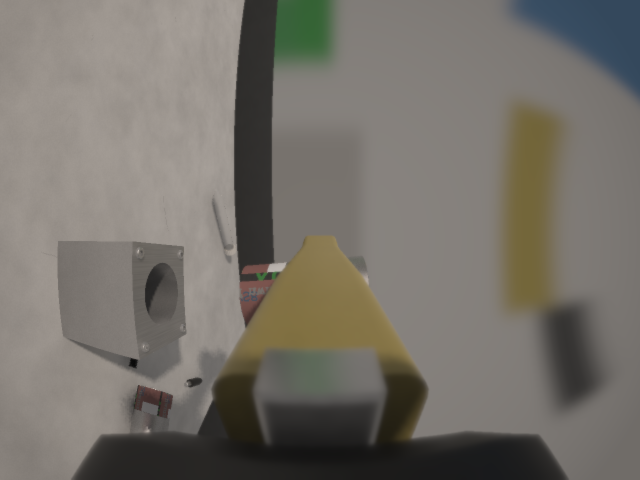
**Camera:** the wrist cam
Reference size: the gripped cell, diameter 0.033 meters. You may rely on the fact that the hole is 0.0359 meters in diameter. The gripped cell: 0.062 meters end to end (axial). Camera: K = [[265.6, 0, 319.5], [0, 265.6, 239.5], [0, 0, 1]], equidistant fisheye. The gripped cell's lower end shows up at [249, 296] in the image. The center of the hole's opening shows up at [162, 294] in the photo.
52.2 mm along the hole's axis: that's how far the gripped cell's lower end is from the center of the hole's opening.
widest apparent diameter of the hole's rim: 62 px
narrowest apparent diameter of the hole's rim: 33 px
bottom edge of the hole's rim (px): [162, 325]
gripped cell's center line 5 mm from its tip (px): [258, 296]
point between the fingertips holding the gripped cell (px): [320, 282]
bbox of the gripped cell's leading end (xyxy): [238, 265, 257, 327]
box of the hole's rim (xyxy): [144, 263, 177, 324]
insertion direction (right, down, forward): [-1.00, 0.00, 0.00]
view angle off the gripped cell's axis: 73 degrees
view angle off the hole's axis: 56 degrees
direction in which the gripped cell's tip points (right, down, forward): [-1.00, 0.09, 0.02]
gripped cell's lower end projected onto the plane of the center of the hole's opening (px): [166, 291]
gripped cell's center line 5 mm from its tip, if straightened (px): [258, 297]

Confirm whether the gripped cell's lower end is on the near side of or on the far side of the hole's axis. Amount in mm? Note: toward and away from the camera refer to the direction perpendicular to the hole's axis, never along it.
far side, 3.4 mm

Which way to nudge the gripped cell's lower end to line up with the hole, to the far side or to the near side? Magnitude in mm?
near side, 3.4 mm

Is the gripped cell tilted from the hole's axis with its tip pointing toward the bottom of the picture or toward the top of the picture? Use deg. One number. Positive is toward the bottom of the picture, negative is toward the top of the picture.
5

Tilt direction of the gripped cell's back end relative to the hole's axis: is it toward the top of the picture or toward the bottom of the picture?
up

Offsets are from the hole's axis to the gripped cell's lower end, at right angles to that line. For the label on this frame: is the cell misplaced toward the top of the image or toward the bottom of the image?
Top
